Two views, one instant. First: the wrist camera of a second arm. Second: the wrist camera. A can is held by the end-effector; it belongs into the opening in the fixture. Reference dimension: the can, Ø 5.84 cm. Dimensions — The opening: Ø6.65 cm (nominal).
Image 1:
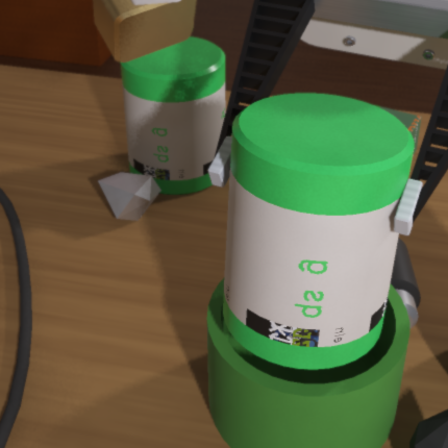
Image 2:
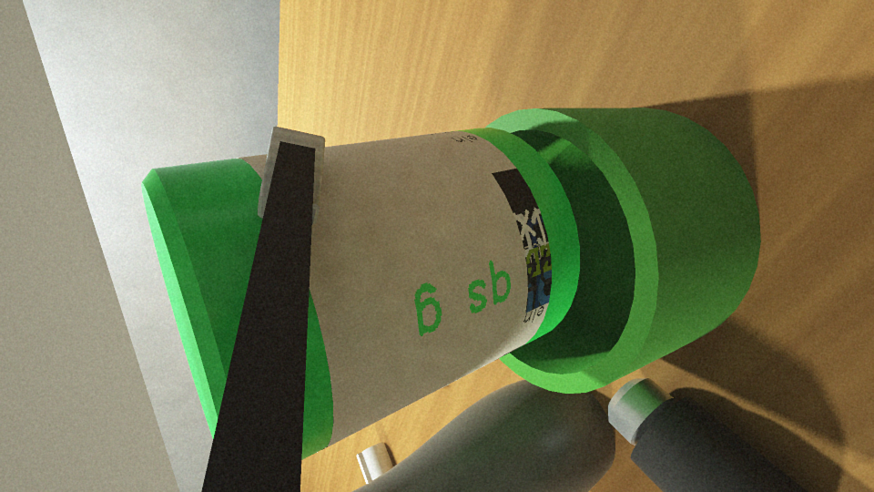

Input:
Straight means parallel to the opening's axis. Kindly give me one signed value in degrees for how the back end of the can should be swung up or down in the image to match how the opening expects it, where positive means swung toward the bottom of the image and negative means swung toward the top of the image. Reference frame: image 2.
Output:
-5°
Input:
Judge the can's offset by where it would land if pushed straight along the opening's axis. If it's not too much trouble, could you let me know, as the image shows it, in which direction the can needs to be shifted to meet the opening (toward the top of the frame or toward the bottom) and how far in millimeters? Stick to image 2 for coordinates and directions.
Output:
Toward the bottom of the frame, 6.7 mm
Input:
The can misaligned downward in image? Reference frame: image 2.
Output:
No
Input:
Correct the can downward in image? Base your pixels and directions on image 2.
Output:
Yes
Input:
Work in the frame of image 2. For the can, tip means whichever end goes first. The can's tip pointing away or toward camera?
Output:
away
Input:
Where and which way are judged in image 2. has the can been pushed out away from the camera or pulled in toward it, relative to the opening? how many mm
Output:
pushed out away from the camera, 3.6 mm
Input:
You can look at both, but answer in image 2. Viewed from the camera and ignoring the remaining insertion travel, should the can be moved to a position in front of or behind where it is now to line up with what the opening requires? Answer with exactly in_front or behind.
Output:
in_front
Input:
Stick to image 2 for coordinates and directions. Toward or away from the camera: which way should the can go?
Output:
Toward the camera
